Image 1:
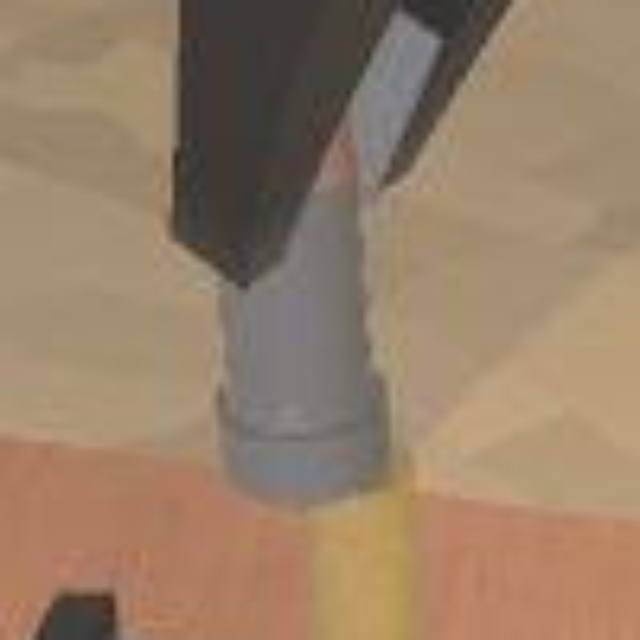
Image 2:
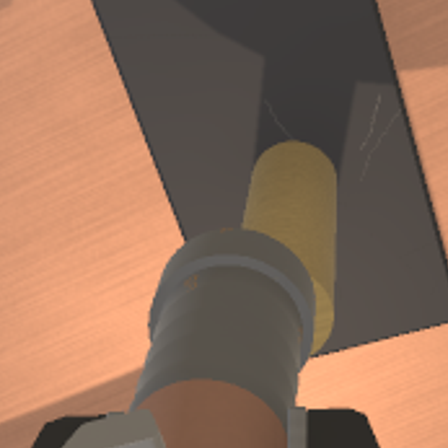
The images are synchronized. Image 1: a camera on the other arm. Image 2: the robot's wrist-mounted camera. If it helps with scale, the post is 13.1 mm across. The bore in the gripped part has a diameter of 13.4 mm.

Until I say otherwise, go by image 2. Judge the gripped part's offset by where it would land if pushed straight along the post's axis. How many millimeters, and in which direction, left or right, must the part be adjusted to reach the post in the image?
5.2 mm, right

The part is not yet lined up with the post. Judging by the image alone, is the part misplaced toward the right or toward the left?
Toward the left

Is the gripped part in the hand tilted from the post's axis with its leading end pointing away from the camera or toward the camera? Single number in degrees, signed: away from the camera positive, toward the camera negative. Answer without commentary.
1

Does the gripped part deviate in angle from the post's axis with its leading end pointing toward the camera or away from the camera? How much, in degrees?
Away, 1°

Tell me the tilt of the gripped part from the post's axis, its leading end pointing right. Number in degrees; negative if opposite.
0

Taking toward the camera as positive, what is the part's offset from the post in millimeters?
2.2 mm

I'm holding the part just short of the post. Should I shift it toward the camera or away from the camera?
I should shift it away from the camera.

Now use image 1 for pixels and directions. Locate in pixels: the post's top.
(355, 464)

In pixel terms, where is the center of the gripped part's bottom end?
(307, 461)

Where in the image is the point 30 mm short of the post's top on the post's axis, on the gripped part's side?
(341, 217)

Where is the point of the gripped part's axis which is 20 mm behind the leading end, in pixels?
(292, 298)

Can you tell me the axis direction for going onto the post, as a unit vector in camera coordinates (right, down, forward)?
[0.04, 0.85, 0.53]

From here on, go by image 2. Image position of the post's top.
(279, 315)

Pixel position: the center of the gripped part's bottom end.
(237, 300)

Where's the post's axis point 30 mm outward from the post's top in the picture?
(265, 446)

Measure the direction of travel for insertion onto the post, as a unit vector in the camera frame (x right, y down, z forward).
[-0.05, -0.51, 0.86]

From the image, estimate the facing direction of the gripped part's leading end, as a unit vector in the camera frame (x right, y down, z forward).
[-0.05, -0.49, 0.87]

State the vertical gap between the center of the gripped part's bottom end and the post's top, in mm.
2.1 mm

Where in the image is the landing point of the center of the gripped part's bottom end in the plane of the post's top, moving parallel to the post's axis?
(238, 293)

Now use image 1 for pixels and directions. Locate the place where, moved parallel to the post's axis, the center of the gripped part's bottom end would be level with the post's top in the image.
(308, 478)
